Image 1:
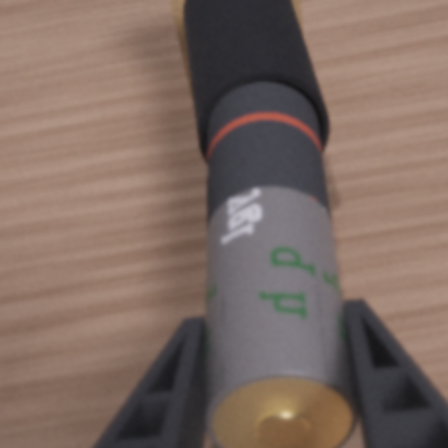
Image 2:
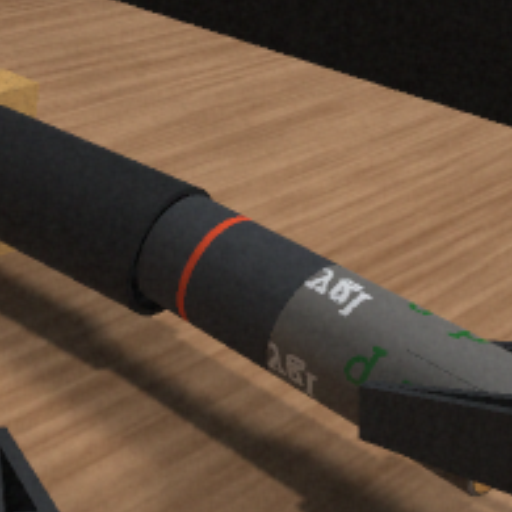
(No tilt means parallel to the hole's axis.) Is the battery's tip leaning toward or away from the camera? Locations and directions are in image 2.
It's leaning away from the camera.

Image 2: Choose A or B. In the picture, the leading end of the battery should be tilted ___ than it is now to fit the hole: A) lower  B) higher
A

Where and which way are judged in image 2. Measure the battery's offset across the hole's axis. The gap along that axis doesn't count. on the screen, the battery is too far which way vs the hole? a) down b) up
b

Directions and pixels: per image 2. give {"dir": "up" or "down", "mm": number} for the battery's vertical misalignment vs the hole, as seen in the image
{"dir": "up", "mm": 1.2}

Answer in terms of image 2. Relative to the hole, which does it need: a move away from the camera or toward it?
away
